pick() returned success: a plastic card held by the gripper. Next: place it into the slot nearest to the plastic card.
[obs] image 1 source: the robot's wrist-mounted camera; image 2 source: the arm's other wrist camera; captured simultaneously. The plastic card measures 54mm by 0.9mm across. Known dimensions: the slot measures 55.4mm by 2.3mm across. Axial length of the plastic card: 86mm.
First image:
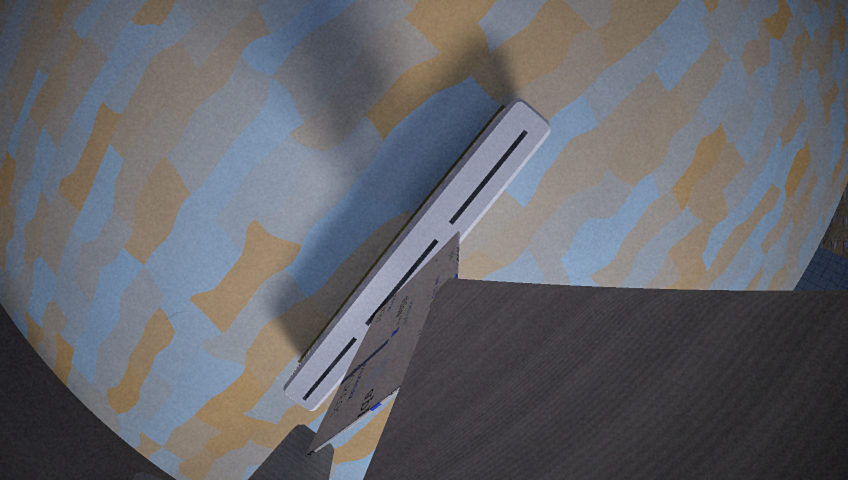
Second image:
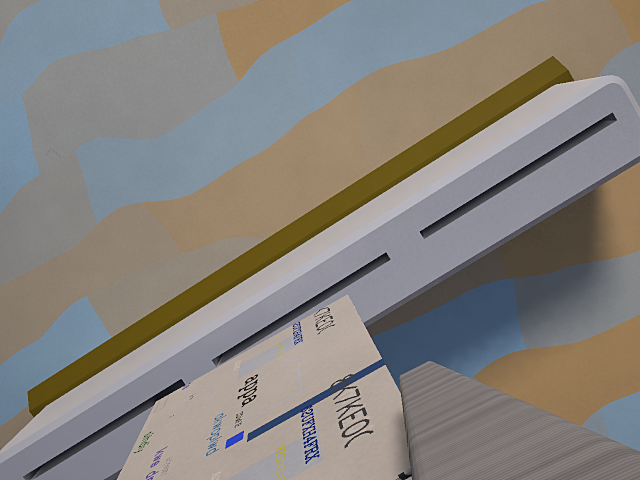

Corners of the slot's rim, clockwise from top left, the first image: (434, 238), (438, 241), (368, 326), (364, 323)
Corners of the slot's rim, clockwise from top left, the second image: (211, 359), (385, 252), (390, 259), (216, 366)

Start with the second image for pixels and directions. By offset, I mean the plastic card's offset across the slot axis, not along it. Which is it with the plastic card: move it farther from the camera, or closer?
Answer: Move it closer to the camera, 9 mm.

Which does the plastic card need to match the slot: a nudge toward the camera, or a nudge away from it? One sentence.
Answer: It needs a nudge toward the camera.
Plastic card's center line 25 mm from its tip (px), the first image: (406, 299)
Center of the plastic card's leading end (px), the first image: (415, 275)
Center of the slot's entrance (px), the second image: (299, 310)

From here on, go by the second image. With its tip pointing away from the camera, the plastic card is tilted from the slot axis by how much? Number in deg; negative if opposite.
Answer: 5.0

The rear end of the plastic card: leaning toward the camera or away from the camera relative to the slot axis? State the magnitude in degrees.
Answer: 5.0° toward

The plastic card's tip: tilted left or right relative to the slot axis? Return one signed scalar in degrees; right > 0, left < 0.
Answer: -4.5
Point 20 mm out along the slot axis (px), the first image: (395, 298)
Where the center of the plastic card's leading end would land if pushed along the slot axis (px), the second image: (259, 330)
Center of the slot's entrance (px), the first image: (400, 284)
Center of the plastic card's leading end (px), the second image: (252, 349)
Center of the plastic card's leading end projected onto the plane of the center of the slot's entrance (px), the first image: (417, 267)

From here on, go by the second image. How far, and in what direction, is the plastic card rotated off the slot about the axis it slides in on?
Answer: 3.9 degrees clockwise

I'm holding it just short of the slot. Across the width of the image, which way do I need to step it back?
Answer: To the right.

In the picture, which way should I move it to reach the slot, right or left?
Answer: right
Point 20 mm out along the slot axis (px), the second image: (293, 335)
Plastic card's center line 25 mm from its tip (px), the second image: (248, 385)
